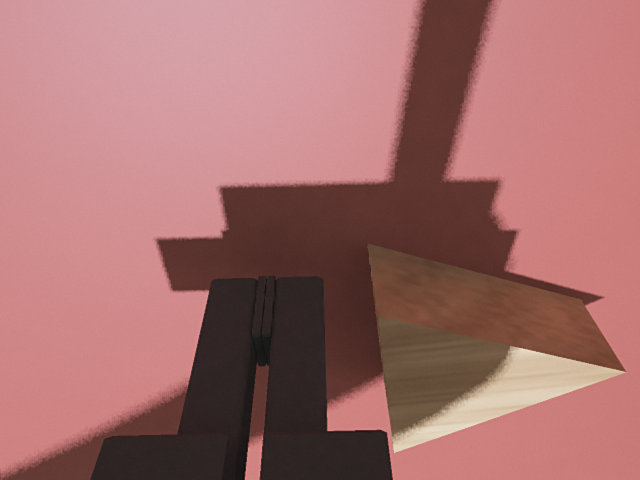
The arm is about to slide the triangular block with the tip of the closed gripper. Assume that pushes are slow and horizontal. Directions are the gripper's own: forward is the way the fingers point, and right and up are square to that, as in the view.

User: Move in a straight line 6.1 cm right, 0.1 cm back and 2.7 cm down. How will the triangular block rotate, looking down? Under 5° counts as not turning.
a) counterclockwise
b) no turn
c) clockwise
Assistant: c
